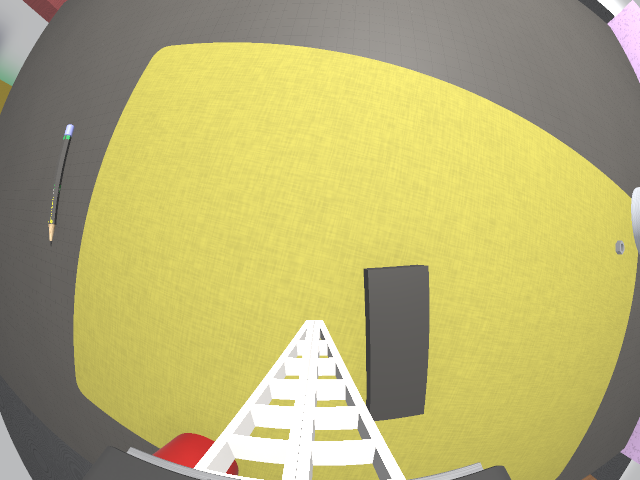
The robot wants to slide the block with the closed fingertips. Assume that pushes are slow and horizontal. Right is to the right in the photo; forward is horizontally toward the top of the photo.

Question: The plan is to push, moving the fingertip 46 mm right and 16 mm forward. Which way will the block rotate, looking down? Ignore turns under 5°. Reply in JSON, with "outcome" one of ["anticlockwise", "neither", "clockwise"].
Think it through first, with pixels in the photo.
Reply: The push goes from (314, 324) to (394, 295).
In the photo, it goes mostly right.
The center of mass is at (396, 345).
The push's line passes above the center of mass.
Pushing right, above the center of mass, turns it clockwise.
Answer: {"outcome": "clockwise"}

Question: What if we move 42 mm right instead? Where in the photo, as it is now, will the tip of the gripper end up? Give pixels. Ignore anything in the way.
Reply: (386, 323)
